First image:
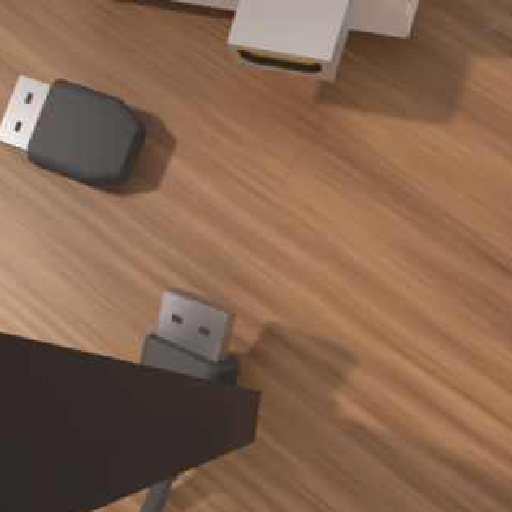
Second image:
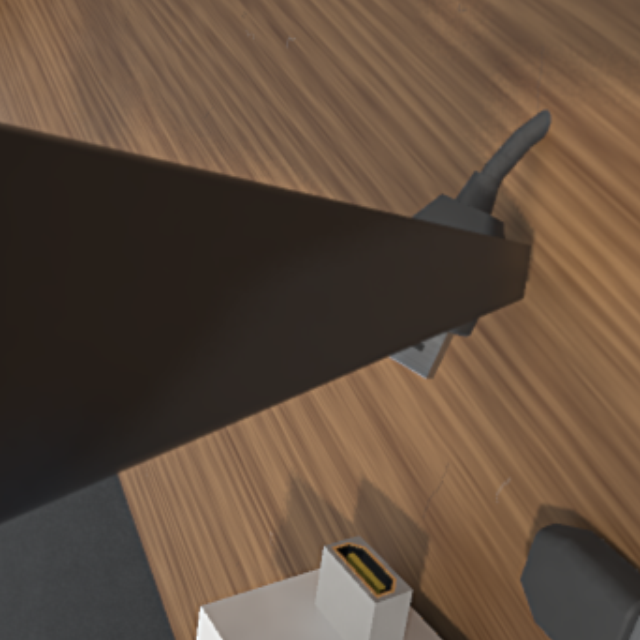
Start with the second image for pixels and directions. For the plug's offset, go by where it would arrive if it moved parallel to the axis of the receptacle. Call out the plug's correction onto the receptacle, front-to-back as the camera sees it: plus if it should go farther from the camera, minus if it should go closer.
+1.3 mm

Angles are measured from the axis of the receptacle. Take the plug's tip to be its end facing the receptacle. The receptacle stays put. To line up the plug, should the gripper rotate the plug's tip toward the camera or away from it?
Rotate the tip 13° away from the camera.

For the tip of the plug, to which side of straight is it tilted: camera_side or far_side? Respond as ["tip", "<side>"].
["tip", "camera_side"]

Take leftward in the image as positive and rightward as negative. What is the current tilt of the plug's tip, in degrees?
16°

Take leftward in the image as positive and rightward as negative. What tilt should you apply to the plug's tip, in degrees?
-16°

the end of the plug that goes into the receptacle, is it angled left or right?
left
